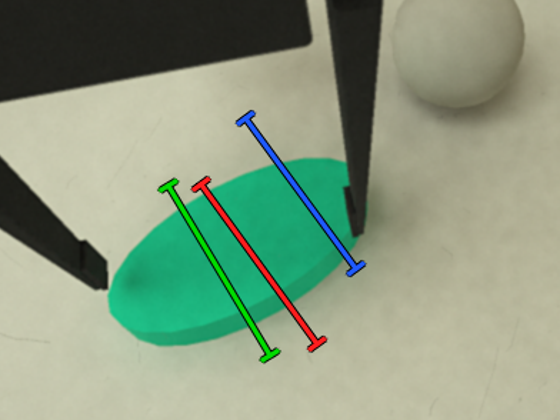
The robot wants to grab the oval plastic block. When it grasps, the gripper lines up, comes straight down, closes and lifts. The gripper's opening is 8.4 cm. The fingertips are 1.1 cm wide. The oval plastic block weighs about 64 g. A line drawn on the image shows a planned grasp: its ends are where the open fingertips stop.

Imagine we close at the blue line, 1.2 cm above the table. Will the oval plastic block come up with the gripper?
Yes
